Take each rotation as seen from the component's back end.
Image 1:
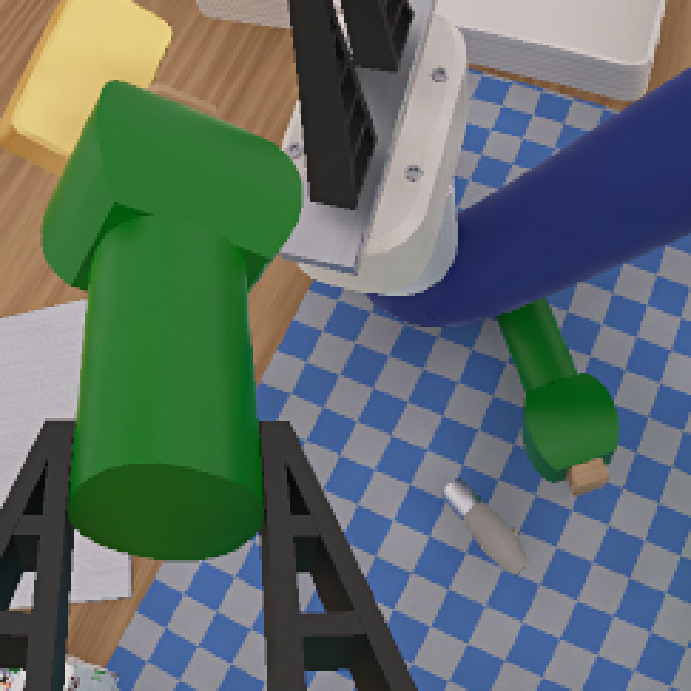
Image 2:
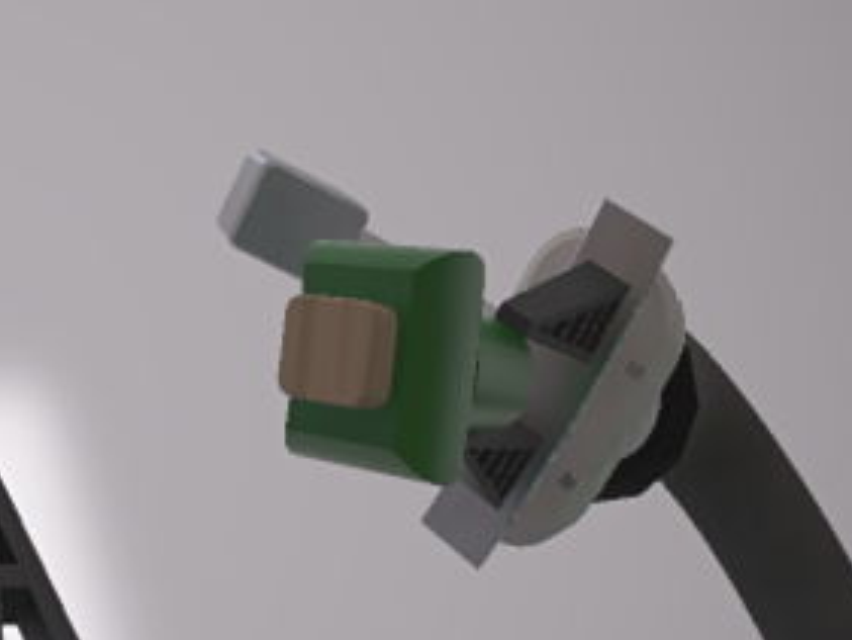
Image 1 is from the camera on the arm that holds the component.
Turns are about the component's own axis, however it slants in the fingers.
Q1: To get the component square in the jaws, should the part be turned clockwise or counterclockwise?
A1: counterclockwise
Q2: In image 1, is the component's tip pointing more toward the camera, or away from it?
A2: away
